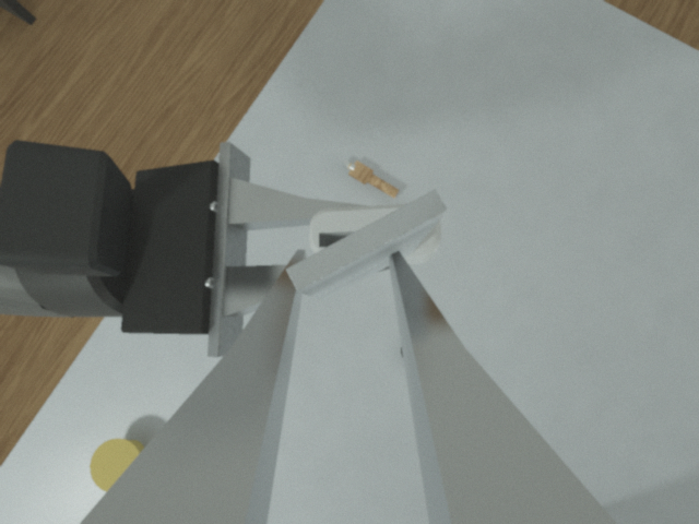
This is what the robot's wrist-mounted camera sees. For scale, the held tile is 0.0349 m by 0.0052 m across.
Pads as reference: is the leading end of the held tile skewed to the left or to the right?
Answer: Right

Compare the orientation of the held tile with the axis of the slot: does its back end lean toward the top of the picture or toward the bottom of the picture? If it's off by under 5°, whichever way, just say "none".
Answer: none

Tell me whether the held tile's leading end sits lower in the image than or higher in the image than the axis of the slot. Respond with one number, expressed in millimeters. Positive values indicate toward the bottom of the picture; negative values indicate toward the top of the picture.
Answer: 12.2

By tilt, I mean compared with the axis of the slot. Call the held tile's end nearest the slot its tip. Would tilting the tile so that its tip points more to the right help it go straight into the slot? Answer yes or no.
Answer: yes

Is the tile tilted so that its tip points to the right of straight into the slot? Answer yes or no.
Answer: no

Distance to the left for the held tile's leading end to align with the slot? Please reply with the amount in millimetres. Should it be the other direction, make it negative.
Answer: -0.4

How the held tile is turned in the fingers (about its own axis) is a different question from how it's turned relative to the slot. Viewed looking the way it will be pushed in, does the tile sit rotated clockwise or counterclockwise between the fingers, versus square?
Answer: counterclockwise

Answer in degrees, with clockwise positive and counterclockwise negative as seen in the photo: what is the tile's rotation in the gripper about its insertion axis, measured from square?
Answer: -28°

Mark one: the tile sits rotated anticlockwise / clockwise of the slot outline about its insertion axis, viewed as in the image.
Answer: anticlockwise

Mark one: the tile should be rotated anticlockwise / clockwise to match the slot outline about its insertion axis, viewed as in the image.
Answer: clockwise
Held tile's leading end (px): (363, 270)
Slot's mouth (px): (365, 238)
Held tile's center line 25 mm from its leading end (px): (365, 259)
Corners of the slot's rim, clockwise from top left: (318, 232), (415, 228), (415, 244), (318, 247)
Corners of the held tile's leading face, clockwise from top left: (316, 288), (403, 240), (411, 253), (323, 301)
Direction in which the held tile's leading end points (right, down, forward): [0.03, 0.15, 0.99]
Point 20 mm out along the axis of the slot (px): (357, 224)

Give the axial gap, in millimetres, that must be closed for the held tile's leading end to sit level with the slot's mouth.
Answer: Unclear from nearly end-on: roughly 0 to 12 mm. A look from the side would help.
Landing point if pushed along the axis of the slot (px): (364, 271)
